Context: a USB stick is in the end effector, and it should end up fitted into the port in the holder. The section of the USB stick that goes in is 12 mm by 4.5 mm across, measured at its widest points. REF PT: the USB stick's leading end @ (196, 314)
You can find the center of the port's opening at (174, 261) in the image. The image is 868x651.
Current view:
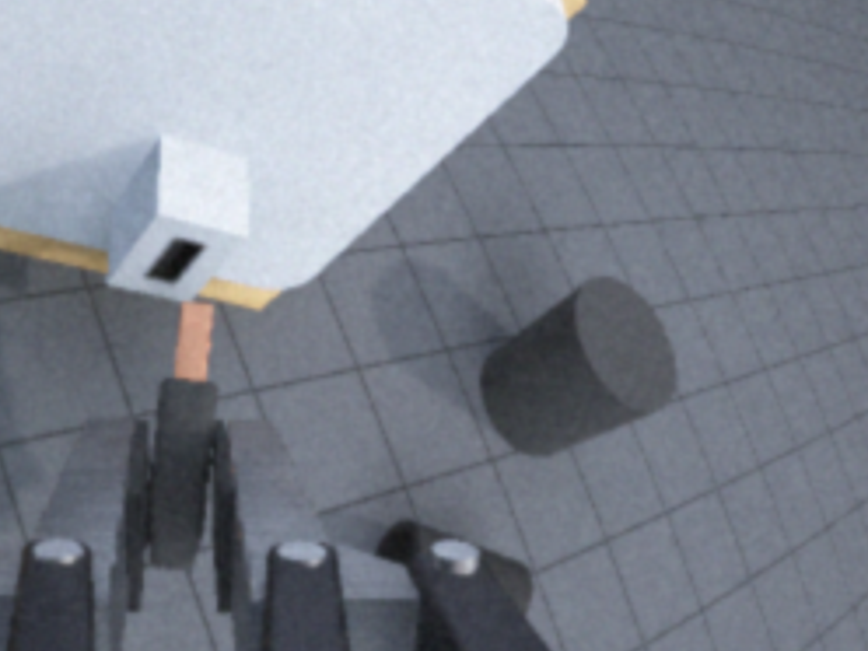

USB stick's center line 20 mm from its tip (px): (184, 443)
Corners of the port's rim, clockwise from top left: (176, 238), (205, 245), (173, 282), (146, 276)
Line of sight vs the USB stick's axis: 72 degrees
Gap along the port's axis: 9 mm
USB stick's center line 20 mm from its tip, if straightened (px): (194, 436)
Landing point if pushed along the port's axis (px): (197, 265)
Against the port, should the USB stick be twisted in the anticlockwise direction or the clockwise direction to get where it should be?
clockwise
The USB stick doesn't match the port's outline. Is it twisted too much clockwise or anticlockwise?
anticlockwise
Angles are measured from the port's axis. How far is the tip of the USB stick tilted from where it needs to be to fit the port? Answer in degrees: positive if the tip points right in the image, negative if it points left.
+4°
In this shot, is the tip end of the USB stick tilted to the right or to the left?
It's tilted to the right.
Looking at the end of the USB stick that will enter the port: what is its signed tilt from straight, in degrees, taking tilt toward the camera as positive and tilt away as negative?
11°
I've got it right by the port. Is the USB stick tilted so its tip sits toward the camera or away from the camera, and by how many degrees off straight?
Tip toward the camera, 11°
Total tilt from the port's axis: 12 degrees
